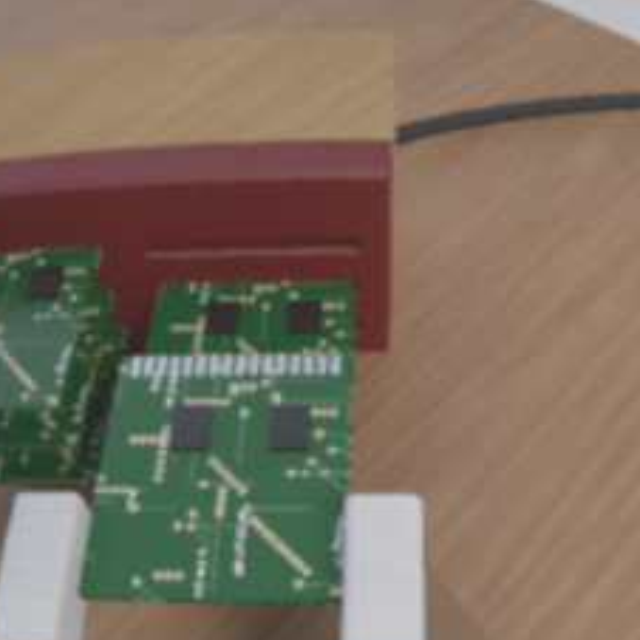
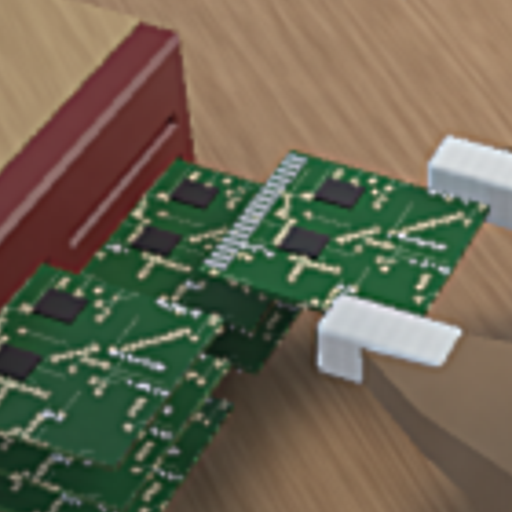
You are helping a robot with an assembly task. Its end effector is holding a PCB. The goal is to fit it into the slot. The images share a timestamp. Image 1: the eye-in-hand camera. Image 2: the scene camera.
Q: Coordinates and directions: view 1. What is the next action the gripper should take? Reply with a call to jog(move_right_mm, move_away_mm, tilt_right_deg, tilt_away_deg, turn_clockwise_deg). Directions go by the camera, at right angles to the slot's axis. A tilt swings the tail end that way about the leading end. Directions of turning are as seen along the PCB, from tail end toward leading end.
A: jog(-0.2, 0.0, 0, 0, 0)
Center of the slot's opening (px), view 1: (249, 247)
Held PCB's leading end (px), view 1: (234, 356)
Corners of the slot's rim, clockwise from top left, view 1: (145, 246), (354, 241), (354, 250), (148, 255)
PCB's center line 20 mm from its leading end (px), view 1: (221, 470)
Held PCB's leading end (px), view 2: (245, 210)
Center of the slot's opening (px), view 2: (125, 176)
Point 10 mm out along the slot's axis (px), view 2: (175, 190)
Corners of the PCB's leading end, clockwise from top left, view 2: (290, 149), (291, 156), (198, 276), (197, 269)
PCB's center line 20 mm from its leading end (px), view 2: (349, 240)
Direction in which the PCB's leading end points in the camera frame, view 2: [-0.94, -0.26, 0.22]
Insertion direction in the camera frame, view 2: [-0.94, -0.26, 0.22]
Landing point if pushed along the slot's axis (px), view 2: (126, 175)
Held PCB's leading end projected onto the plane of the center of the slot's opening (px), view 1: (249, 247)
